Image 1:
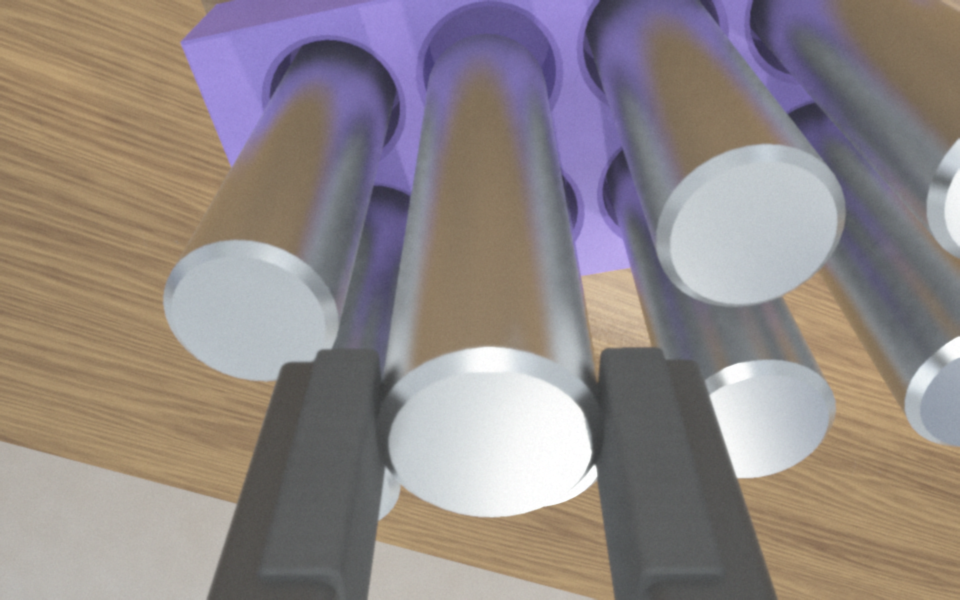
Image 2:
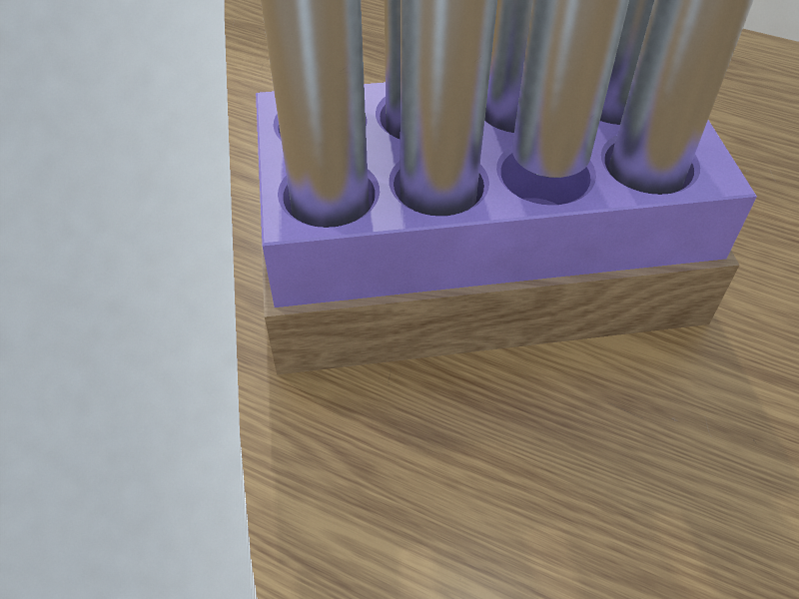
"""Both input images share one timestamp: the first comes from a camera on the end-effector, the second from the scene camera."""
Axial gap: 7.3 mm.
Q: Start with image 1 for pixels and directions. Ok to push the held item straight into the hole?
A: Yes. It's lined up and straight, so guide it straight in.
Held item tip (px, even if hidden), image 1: [486, 90]
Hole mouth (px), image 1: [489, 76]
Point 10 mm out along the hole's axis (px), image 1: [489, 89]
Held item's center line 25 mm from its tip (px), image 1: [487, 127]
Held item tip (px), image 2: [550, 155]
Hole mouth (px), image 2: [546, 170]
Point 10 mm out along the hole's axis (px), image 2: [549, 151]
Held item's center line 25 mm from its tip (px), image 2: [560, 102]
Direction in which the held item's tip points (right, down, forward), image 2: [-0.01, 0.63, 0.77]
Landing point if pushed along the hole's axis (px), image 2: [547, 169]
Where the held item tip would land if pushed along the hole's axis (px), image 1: [486, 80]
